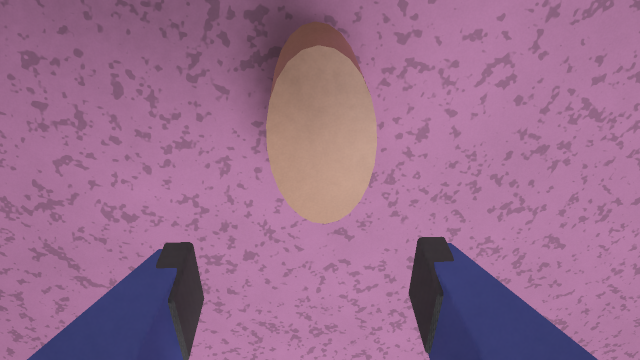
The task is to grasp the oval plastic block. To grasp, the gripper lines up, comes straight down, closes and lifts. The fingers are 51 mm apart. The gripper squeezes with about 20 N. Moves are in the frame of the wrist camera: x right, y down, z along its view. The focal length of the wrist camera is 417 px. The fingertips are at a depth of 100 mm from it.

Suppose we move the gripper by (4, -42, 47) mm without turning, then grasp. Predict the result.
It's held firmly, and lifts cleanly.

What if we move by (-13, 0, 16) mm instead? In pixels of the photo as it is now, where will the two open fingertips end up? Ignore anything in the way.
(169, 258) and (353, 254)

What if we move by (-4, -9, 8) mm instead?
(194, 228) and (391, 224)

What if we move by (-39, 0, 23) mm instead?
(89, 254) and (265, 250)

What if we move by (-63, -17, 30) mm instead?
(26, 194) and (192, 191)

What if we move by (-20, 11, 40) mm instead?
(175, 277) and (328, 274)

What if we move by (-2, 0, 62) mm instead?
(240, 236) and (371, 233)
